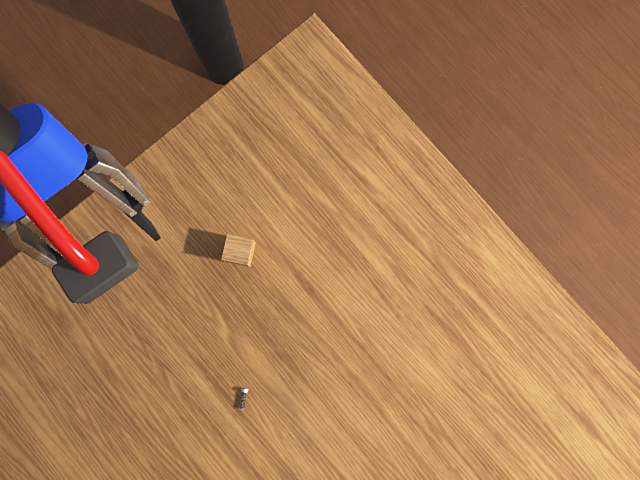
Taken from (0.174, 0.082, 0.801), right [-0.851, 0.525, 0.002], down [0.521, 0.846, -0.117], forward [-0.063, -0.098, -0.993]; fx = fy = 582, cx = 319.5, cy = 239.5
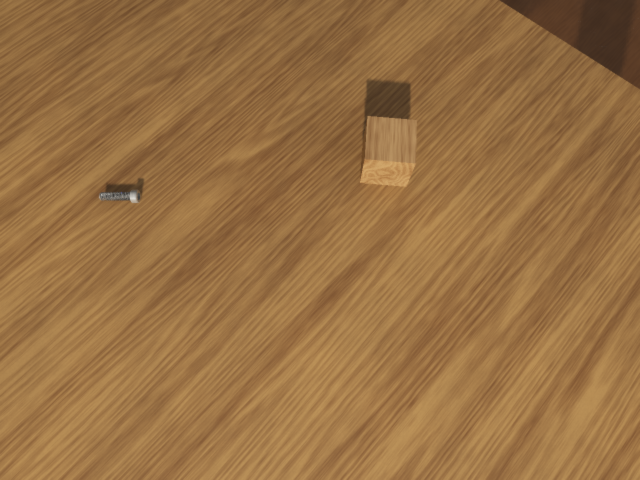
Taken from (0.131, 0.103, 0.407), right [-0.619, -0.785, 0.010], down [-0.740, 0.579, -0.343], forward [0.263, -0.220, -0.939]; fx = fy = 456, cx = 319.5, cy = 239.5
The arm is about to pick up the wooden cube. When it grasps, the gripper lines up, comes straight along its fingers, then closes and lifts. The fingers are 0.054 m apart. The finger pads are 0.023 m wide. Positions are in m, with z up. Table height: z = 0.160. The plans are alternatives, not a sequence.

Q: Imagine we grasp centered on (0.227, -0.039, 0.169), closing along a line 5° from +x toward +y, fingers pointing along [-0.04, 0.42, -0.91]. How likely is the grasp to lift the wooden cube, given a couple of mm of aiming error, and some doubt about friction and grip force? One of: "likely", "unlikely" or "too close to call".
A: unlikely

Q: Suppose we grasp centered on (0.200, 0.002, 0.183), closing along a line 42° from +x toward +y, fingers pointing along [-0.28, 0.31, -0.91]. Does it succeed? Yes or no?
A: Yes

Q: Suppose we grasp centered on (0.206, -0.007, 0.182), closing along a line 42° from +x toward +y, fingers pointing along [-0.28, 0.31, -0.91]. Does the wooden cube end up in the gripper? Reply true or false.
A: true

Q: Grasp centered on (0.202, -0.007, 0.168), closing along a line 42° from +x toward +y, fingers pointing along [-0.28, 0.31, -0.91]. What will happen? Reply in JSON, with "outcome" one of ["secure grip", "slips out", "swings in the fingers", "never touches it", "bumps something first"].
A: {"outcome": "secure grip"}

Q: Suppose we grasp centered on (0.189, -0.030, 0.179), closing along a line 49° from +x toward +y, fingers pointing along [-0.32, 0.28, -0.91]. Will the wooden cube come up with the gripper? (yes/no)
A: no

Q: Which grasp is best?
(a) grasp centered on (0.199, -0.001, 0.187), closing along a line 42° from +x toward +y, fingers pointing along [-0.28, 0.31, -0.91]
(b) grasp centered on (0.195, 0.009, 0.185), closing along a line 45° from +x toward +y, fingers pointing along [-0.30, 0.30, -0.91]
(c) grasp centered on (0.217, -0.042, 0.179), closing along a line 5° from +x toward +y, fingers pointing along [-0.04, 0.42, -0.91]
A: (a)
